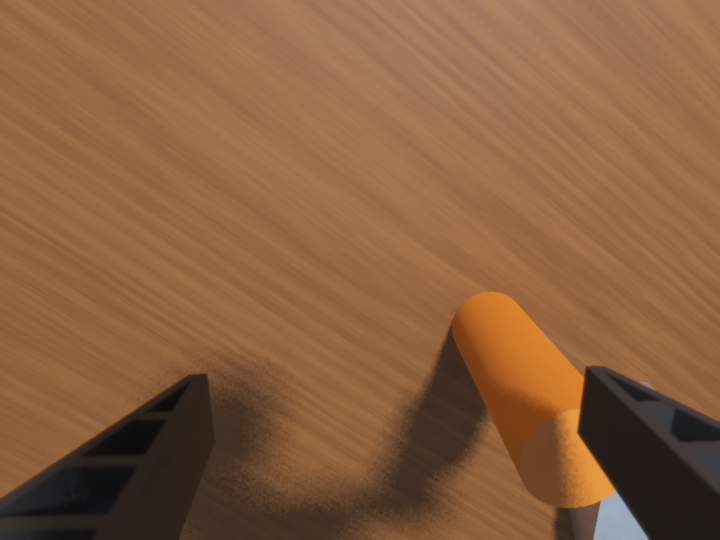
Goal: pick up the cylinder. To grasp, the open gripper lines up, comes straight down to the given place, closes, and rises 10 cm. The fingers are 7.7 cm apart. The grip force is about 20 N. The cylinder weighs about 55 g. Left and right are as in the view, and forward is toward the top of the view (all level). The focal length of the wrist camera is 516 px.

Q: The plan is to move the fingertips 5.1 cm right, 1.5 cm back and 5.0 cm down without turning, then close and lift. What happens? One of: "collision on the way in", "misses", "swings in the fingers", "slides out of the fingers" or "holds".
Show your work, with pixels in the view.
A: Open fingertips: (422, 359) and (666, 354)
Their height above the table: 5.2 cm
Way in: clear.
The fingers overlap it by 3.4 cm from their tips.
Width at the pads: 2.9 cm
Once gripped, the pads press on it about 10° from head-on.
Weight: about 55 g
Center of mass: (521, 376), 1.1 cm horizontally from the middle of where it's gripped
The pads can hold that.
Answer: holds

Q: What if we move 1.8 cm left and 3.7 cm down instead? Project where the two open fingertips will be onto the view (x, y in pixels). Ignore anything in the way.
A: (179, 334) and (459, 329)

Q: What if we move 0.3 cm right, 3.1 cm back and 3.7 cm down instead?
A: (263, 430) and (524, 424)

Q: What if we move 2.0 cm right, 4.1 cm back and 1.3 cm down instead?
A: (317, 521) and (616, 513)

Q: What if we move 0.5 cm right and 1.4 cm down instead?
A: (249, 374) and (577, 368)
